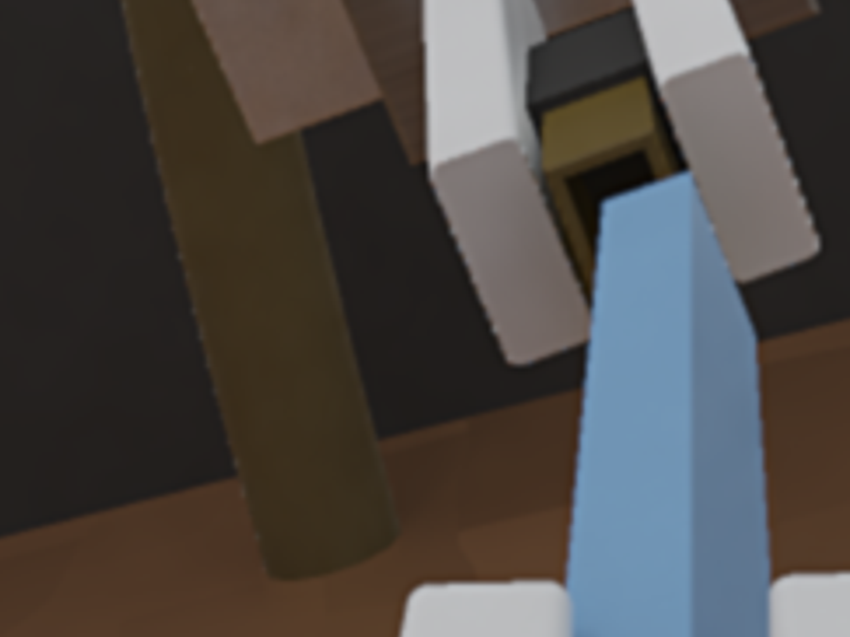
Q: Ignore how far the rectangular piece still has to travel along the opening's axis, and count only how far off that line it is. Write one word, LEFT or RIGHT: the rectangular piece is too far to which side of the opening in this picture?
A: RIGHT

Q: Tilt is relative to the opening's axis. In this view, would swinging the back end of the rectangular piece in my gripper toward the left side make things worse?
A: Yes

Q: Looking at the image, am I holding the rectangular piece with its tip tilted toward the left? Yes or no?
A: No

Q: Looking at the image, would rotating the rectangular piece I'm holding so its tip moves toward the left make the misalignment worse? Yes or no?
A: No

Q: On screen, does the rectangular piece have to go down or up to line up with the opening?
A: Down

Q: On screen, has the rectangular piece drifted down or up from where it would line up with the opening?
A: Up

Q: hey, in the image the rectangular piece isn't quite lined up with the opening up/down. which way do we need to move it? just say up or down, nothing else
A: down

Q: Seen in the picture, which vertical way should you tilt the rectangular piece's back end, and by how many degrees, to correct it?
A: Up, 7°
